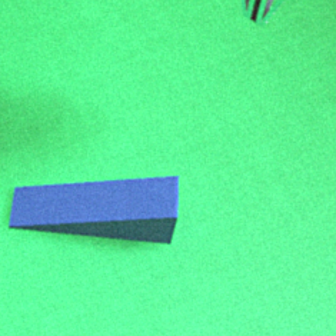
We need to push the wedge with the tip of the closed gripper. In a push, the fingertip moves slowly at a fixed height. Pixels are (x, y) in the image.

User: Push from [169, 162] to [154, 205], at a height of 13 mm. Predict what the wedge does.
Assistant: It slides, and turns clockwise by about 20° (seen from above).

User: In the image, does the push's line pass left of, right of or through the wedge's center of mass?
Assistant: Right of it

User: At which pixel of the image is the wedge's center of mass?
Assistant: [114, 209]
